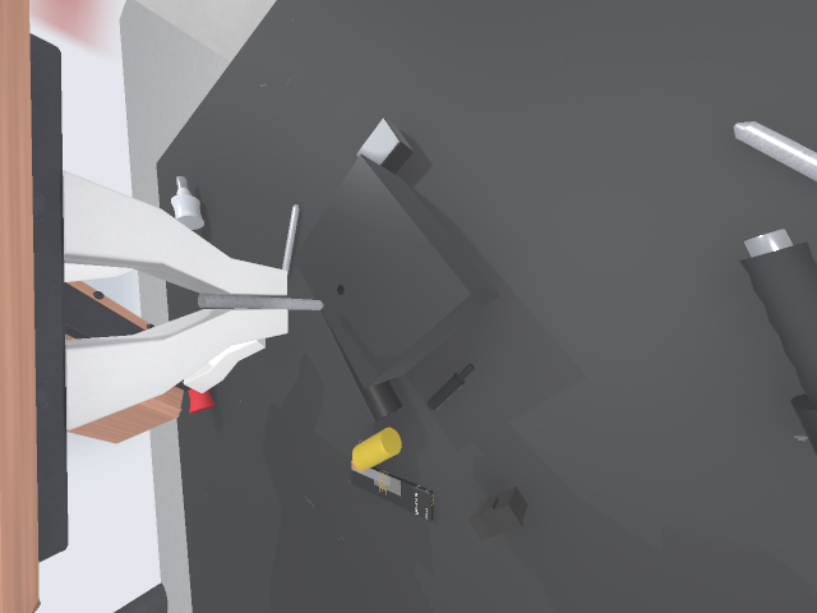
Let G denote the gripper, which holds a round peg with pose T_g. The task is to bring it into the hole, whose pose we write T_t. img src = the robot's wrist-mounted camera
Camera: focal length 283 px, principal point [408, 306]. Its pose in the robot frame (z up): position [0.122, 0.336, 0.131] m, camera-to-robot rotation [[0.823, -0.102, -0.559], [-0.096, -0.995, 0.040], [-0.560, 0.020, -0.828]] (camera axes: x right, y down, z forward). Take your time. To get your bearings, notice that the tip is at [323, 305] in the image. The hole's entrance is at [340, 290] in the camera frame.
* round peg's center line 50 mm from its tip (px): [217, 301]
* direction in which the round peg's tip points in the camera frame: [0.47, 0.03, 0.88]
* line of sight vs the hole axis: 48°
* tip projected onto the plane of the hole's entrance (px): [333, 305]
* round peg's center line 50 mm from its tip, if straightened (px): [210, 307]
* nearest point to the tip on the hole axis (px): [330, 289]

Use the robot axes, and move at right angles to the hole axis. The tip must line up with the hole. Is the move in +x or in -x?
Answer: +x

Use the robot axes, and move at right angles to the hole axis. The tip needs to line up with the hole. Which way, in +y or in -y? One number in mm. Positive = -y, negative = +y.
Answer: -7.1

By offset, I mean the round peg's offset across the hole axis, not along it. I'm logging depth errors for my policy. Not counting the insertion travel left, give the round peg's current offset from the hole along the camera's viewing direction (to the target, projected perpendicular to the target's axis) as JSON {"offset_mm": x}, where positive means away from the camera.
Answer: {"offset_mm": 5.2}

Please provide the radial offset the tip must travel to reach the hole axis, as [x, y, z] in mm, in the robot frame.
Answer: [6.1, 7.1, 0.0]

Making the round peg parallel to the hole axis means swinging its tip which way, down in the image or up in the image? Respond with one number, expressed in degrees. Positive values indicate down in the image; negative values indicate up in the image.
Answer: -3

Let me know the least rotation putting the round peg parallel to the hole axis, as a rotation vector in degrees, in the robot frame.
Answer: [2, -6, 0]

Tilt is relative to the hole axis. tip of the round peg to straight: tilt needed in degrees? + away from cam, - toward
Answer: -6°

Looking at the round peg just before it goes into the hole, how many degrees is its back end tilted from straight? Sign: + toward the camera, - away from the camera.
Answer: +6°
